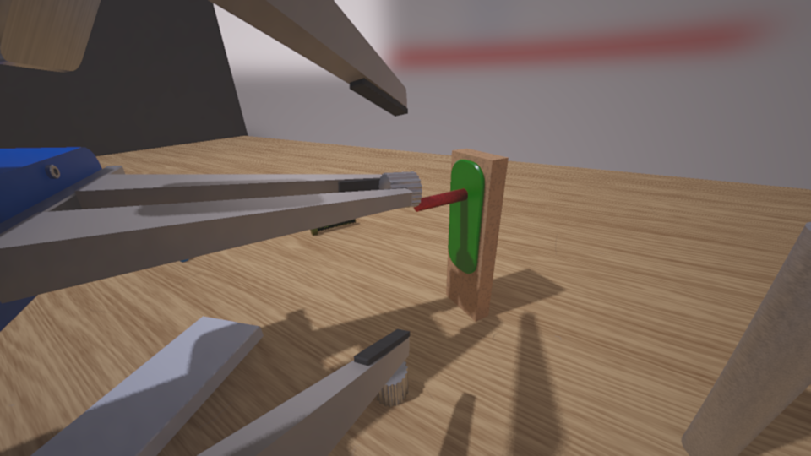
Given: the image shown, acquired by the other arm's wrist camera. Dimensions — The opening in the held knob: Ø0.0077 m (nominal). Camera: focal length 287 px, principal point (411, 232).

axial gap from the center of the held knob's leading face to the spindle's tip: 1.2 mm
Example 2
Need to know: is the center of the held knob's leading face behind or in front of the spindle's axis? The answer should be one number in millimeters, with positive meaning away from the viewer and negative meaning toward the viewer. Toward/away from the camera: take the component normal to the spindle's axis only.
-4.1
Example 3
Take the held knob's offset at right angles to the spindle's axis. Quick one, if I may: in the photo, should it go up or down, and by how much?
Down, 9.0 mm
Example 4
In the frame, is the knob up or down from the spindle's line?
It's up from the line in the frame.
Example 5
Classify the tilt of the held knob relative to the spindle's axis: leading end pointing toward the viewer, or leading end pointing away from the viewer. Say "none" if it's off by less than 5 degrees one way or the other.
none
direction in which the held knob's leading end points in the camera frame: [0.90, -0.13, 0.42]
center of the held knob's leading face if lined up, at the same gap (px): (414, 206)
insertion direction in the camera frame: [0.86, -0.24, 0.44]
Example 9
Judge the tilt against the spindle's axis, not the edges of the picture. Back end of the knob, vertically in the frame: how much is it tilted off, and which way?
6°, up
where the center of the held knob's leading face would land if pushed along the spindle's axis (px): (416, 188)
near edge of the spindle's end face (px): (419, 205)
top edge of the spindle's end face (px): (414, 199)
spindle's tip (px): (415, 205)
